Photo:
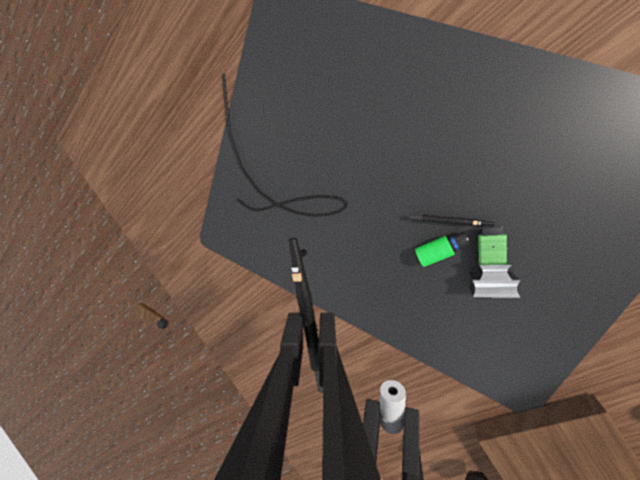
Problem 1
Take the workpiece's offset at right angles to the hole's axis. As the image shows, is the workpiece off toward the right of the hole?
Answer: No

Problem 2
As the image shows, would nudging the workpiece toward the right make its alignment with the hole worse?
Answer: No

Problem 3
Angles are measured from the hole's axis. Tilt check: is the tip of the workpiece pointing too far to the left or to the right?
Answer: right

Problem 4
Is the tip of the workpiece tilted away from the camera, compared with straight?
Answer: No
